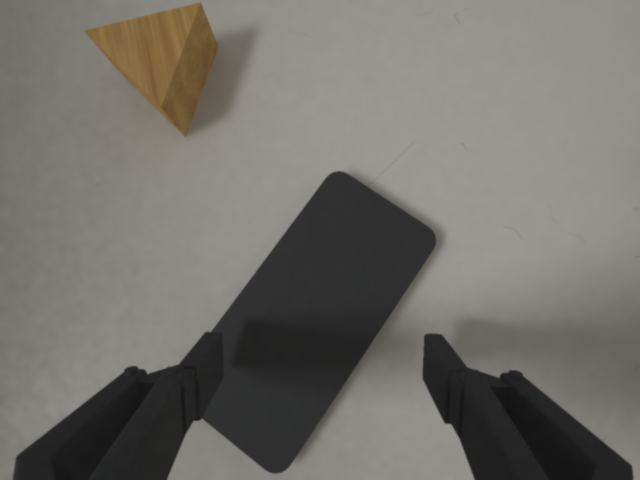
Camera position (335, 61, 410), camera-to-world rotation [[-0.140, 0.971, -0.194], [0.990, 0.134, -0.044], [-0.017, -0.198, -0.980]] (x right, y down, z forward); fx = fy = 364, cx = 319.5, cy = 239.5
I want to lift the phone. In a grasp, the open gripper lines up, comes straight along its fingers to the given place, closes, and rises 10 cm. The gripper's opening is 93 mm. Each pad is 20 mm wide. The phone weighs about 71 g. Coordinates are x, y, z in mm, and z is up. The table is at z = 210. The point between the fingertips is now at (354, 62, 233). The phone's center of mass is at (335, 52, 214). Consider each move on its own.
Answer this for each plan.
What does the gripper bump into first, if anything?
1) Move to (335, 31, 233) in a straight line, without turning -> Nothing
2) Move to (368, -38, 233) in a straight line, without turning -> Nothing
